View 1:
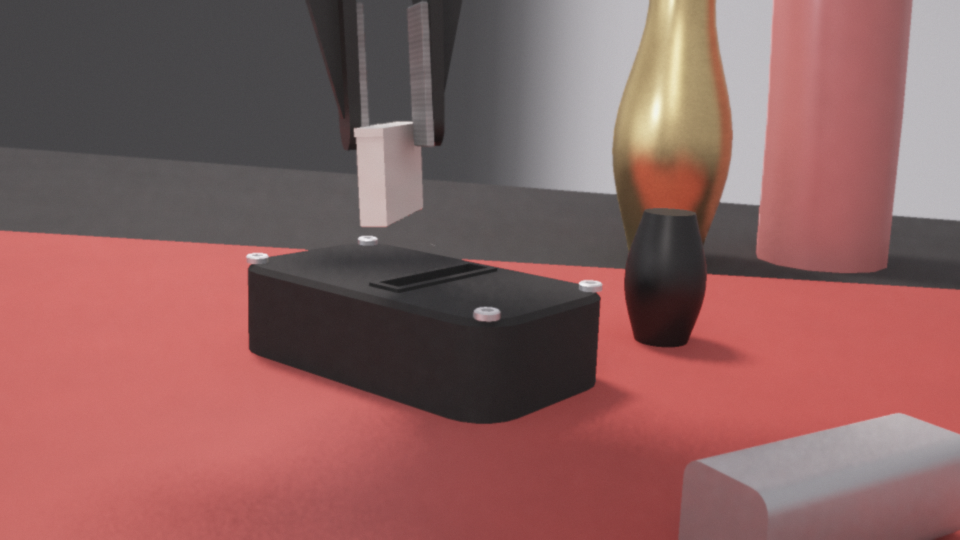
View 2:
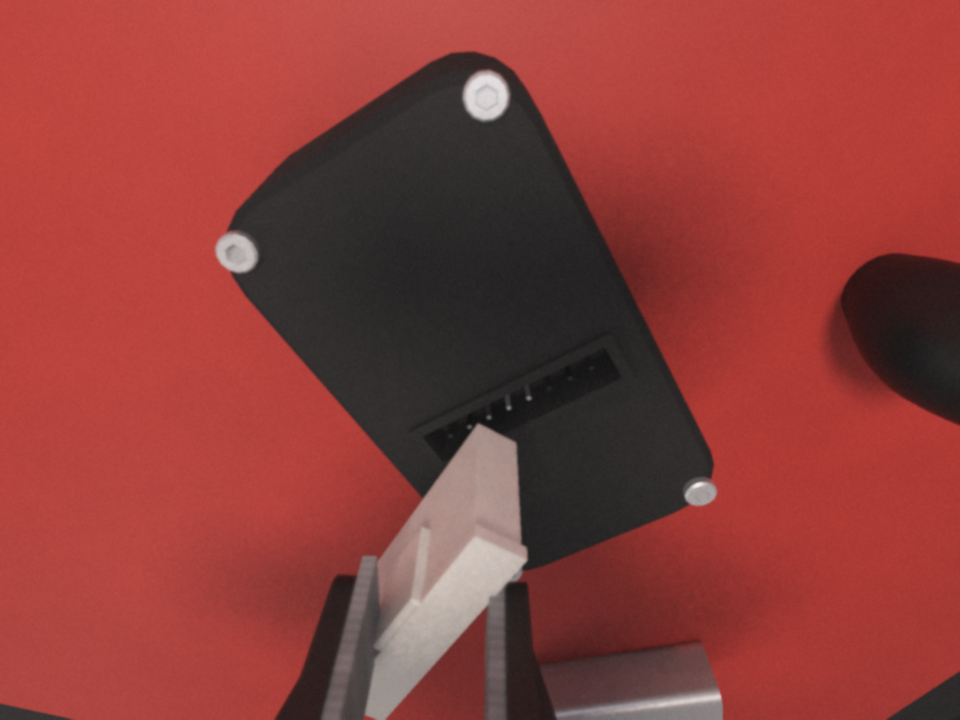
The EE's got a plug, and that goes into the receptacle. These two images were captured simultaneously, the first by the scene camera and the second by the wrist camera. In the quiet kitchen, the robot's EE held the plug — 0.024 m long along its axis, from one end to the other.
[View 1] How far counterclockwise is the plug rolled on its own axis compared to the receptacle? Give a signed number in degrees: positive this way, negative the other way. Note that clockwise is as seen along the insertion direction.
29

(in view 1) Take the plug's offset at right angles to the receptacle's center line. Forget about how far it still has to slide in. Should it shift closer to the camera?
No

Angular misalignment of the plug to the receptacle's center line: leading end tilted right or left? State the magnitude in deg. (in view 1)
right, 3°

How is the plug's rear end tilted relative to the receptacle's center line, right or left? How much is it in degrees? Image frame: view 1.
left, 3°

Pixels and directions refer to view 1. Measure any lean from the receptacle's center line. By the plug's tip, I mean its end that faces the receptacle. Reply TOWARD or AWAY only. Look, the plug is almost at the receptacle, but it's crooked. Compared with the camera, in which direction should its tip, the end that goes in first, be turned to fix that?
AWAY

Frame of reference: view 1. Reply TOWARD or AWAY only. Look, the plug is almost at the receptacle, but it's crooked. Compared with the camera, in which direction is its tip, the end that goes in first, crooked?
TOWARD

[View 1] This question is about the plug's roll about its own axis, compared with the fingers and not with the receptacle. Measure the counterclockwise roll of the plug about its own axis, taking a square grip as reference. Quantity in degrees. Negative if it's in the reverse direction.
-29

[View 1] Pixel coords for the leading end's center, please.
(393, 217)

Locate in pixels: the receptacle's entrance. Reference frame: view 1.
(435, 274)

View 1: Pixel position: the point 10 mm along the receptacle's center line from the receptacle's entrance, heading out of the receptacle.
(436, 239)

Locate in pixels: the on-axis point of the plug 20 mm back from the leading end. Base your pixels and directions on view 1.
(390, 140)

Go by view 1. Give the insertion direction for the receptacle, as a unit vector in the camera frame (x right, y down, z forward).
[-0.04, 0.98, 0.20]

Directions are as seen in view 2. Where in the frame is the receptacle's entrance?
(519, 408)

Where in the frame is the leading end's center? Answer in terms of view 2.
(438, 510)

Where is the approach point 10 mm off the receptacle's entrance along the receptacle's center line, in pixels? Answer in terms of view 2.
(524, 443)

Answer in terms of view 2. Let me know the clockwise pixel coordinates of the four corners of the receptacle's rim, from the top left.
(422, 436), (605, 347), (622, 377), (443, 462)

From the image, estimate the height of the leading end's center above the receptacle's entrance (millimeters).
17.5 mm

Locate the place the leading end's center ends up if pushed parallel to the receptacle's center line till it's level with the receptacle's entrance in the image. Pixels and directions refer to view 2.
(441, 441)

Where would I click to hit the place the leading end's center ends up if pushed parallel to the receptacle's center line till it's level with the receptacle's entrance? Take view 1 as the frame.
(392, 282)

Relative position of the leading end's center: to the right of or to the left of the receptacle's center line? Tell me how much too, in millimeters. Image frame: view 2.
left, 14.7 mm

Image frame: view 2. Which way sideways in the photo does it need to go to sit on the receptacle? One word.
right
